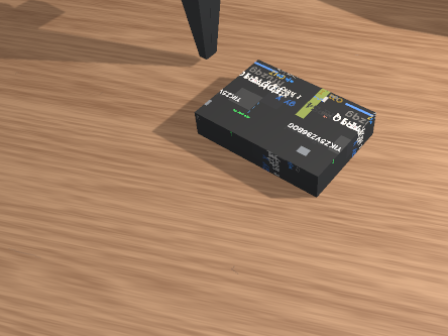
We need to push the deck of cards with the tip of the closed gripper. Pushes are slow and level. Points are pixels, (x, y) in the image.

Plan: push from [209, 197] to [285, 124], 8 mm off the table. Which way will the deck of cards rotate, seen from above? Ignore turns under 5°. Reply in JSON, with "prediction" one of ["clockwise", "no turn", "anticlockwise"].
{"prediction": "no turn"}
